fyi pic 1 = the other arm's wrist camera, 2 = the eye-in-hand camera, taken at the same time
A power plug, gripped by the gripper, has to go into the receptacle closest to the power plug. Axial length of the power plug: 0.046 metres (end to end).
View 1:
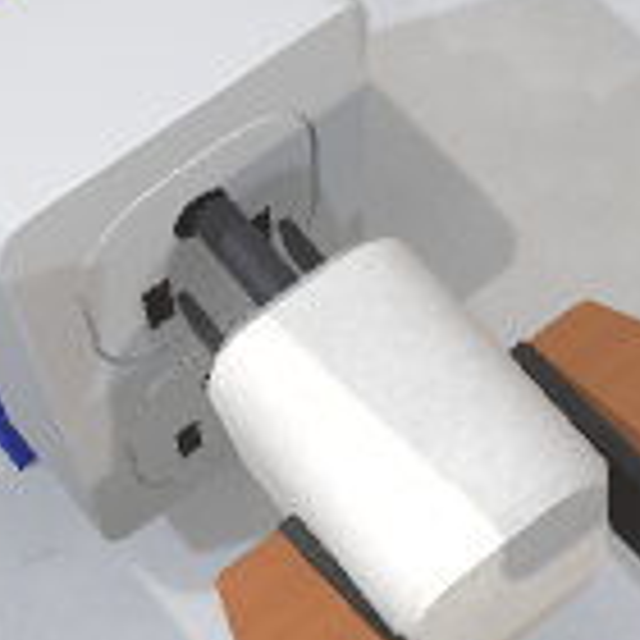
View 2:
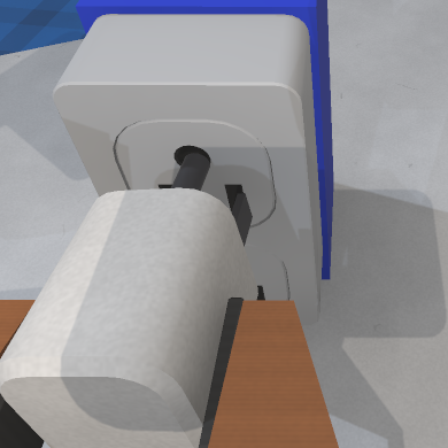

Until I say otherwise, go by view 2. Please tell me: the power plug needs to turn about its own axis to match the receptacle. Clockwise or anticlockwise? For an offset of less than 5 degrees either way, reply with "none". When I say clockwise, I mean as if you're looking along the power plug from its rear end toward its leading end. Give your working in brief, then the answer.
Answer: Across its leading end, its midline runs from x=170, y=187 to x=243, y=184
Matched to the receptacle, that would run from x=169, y=184 to x=244, y=187
So it's rolled about 7° anticlockwise
Answer: clockwise
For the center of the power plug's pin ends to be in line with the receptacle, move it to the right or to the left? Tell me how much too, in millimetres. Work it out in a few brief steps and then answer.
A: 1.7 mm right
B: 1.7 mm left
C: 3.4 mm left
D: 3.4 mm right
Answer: Leading end at x=206, y=185, receptacle at x=198, y=180
Gap along the axis ≈ 1.0 mm
Pushed straight in, it lands at x=207, y=181
Its miss has a component of 9.1 px to the right
Scale that way ≈ 5.45 px/mm
Offset = 9.1 / 5.45 = 1.7 mm
Answer: B
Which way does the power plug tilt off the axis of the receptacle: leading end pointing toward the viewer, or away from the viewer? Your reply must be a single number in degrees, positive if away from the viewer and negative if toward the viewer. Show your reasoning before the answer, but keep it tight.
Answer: If it were straight, the power plug would be seen about 50° from end-on
It's seen about 45° from end-on
Its rear end leans 50 - 45 = 5° toward the viewer, so its leading end points away from the viewer
Answer: 5
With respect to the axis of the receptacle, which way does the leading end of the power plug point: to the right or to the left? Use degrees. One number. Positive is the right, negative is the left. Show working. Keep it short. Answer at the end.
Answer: Leading end at x=206, y=185
30 mm back along its center line: x=153, y=321
If it were straight, that would be at x=169, y=333
The difference has a component of 18.4 px to the left
At about 6.94 px/mm, that's 18.4 / 6.94 = 2.7 mm
Its rear end leans asin(2.7 / 30) = 5° that way, so its leading end points to the right
Answer: 5
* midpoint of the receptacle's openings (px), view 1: x=205, y=244
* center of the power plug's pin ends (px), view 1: x=225, y=244
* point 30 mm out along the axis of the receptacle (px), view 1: x=400, y=463
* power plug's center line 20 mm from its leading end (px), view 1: x=342, y=383
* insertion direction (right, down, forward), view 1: [-0.63, -0.72, 0.29]
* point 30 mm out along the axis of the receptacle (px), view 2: x=159, y=325
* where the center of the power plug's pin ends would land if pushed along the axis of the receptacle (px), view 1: x=218, y=237
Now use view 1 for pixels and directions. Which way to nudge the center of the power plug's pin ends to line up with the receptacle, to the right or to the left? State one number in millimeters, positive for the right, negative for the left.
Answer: -1.5
